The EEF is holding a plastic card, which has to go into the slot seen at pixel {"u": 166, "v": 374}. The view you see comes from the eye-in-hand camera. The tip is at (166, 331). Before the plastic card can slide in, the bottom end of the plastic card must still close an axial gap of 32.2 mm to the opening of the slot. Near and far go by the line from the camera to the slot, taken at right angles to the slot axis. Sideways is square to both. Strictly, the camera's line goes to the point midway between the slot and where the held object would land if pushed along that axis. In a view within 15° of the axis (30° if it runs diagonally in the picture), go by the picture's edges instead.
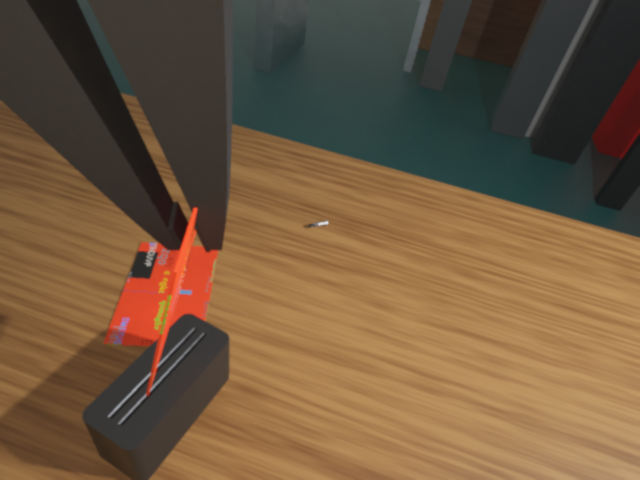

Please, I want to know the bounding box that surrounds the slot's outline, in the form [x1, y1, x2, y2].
[121, 335, 204, 422]
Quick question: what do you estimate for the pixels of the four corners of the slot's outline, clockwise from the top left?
(202, 335), (204, 336), (123, 422), (121, 421)
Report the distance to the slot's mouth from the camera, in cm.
22.1 cm
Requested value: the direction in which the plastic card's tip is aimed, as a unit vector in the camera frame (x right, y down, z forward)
[-0.36, 0.60, 0.72]
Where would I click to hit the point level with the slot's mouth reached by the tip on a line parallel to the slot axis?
(173, 373)
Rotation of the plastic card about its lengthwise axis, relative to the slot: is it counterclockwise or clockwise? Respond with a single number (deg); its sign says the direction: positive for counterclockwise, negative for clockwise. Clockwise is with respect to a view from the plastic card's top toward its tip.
27
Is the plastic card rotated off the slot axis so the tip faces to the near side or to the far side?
far side
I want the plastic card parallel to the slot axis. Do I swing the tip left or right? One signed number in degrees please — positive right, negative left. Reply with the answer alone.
9
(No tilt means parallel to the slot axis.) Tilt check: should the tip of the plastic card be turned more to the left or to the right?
right
